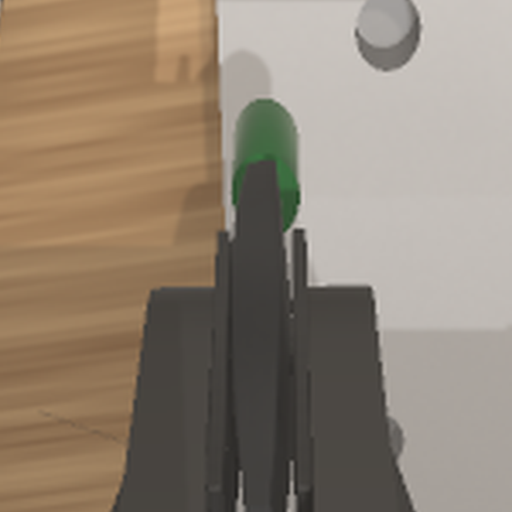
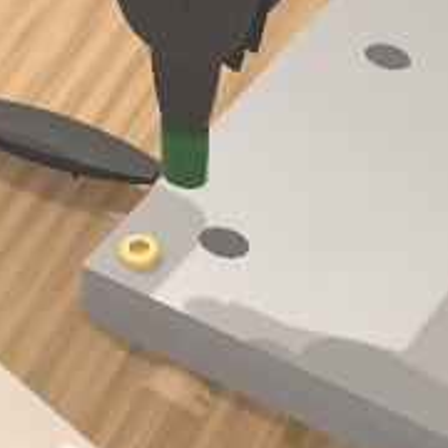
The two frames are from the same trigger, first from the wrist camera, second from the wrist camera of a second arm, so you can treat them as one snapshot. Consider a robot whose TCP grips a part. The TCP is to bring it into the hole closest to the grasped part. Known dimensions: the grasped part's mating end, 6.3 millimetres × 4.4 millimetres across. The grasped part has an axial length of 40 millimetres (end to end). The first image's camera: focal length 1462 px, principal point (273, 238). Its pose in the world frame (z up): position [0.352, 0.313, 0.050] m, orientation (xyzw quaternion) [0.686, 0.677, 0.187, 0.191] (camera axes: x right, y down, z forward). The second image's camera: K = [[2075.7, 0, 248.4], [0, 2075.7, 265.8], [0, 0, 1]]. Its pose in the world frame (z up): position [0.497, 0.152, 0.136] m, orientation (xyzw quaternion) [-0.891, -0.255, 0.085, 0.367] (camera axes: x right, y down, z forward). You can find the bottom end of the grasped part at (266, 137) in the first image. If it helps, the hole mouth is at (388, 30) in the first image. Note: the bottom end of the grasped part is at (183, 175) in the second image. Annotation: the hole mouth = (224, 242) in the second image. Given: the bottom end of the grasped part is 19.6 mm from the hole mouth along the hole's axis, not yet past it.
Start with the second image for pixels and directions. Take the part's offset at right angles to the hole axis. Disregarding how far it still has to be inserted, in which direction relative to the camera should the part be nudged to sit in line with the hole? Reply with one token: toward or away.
away

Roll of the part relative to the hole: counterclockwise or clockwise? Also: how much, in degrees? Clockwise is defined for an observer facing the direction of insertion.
5° counterclockwise

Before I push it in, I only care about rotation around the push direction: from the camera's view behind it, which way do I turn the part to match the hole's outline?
Clockwise
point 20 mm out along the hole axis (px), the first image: (406, 144)
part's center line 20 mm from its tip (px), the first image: (264, 294)
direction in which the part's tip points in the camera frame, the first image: [0.00, -0.51, 0.86]
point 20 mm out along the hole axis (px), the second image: (228, 130)
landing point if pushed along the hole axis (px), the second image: (182, 285)
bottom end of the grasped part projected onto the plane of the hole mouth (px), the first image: (268, 26)

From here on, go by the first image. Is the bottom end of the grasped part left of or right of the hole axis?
left
